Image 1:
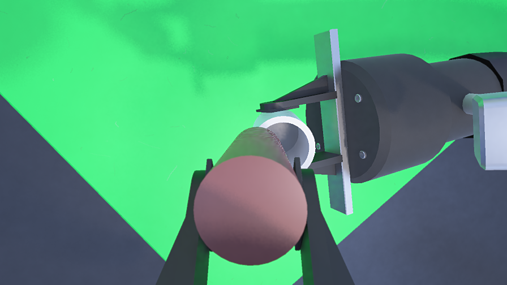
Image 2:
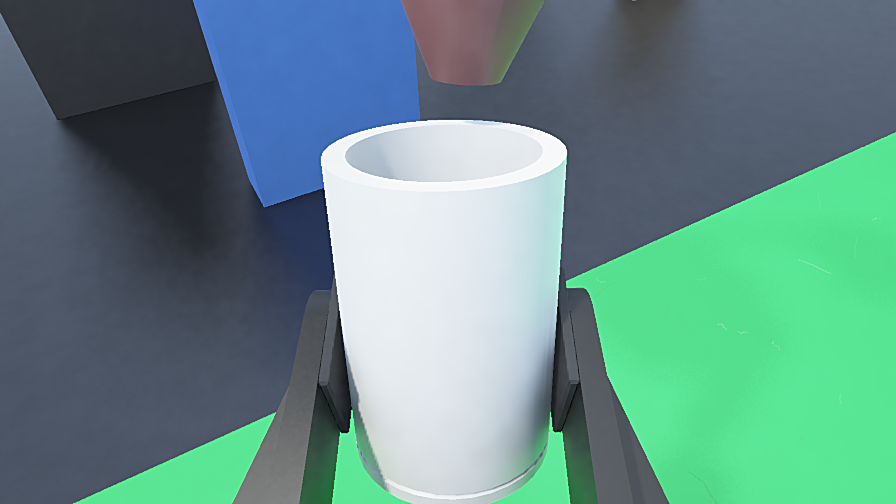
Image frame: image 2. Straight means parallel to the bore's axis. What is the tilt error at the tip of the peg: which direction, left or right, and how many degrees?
Left, 4.5°
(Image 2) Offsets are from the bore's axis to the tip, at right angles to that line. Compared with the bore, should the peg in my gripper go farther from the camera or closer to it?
It should go closer to the camera.
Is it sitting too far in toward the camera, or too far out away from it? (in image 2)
Too far out away from it
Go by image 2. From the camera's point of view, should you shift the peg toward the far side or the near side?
The near side
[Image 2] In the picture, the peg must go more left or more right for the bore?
More left
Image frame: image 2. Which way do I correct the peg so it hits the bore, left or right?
left
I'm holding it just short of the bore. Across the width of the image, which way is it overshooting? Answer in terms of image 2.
To the right.
